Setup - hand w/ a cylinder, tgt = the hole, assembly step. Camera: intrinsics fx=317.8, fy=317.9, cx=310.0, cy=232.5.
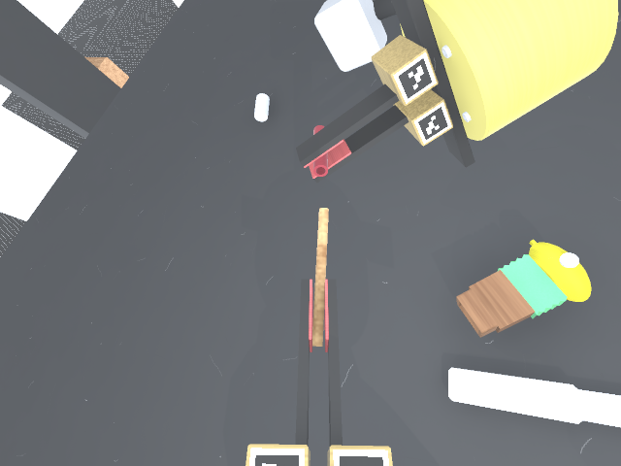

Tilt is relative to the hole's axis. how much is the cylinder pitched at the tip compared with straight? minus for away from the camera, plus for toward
+22.2°

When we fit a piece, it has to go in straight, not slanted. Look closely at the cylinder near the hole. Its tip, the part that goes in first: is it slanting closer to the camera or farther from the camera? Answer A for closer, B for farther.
A

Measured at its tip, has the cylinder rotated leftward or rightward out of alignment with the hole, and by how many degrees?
Rightward, 3.9°

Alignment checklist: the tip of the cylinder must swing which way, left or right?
left
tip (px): (323,209)
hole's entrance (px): (320,170)
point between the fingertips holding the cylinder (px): (318,287)
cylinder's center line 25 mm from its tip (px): (321,262)
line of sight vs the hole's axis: 38.1°
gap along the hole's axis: 28.3 mm
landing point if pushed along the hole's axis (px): (322,170)
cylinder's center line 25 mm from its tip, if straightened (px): (325,253)
